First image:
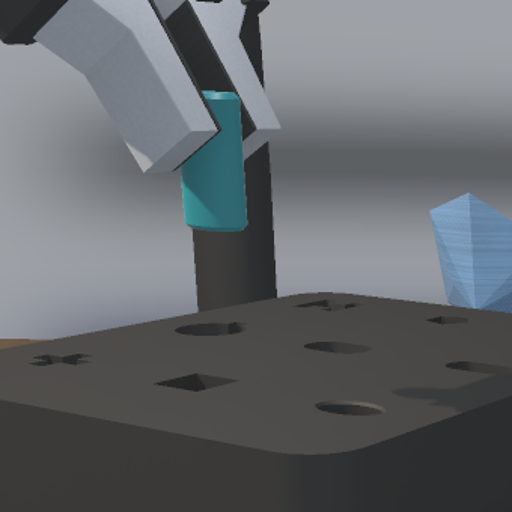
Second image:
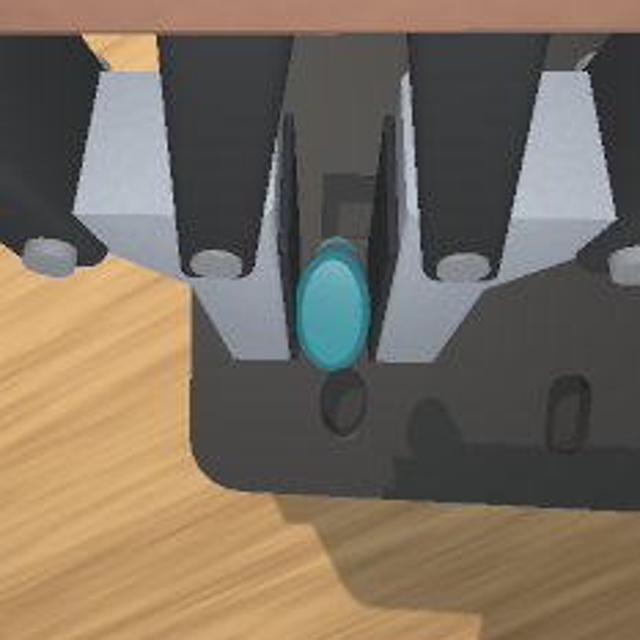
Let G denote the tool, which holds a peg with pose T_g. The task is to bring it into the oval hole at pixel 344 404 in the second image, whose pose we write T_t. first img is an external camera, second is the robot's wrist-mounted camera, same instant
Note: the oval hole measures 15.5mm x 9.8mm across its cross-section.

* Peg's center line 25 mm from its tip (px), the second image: (332,309)
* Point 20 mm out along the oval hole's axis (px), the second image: (346,435)
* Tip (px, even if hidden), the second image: (336,282)
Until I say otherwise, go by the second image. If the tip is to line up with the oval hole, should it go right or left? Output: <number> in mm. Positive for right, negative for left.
+2.5
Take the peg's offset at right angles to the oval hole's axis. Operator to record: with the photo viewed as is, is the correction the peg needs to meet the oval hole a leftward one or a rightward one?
Rightward
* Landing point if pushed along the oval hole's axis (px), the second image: (334,262)
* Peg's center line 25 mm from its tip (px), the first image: (207,106)
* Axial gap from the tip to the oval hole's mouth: 35.4 mm
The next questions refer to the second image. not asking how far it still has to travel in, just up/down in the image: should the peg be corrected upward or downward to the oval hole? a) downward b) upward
a
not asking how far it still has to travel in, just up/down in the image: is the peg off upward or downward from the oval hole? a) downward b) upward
b
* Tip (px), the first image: (216,228)
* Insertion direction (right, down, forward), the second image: [0.04, -0.16, 0.99]
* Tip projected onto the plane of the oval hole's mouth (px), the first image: (225,392)
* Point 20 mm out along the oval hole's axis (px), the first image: (347,313)
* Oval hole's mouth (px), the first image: (350,407)
